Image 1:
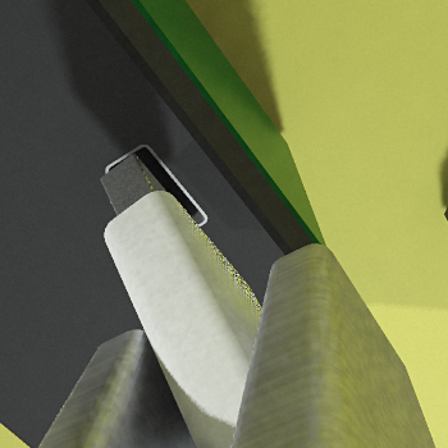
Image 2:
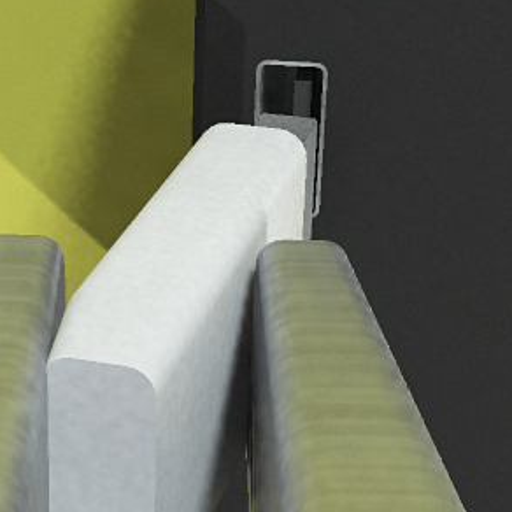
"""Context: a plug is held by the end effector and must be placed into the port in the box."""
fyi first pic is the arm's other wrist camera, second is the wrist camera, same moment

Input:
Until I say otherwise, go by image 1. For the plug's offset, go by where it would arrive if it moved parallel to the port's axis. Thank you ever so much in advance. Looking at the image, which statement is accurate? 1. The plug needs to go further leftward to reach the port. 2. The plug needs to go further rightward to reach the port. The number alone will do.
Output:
2

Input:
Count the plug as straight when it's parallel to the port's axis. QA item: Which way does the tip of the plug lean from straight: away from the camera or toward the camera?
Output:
The tip leans 4° away from the camera.

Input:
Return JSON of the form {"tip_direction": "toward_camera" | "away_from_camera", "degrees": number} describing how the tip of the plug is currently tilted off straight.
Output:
{"tip_direction": "away_from_camera", "degrees": 4}

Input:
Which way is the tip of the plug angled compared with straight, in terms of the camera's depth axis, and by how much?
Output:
Away from the camera, 4°

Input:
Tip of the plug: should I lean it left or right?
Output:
Right.

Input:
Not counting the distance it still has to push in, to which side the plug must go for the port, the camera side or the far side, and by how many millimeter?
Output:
To the far side, 2.3 mm.

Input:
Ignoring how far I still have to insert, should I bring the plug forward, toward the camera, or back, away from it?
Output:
I should bring it back.
